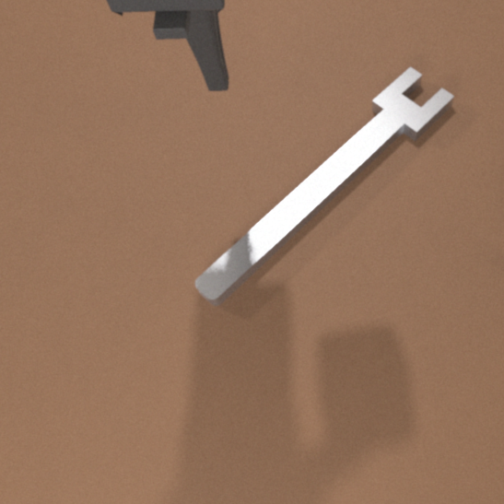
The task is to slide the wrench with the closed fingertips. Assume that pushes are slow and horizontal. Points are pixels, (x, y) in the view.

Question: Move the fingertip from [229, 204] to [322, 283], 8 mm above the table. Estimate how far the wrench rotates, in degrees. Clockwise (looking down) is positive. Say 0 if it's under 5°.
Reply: -28
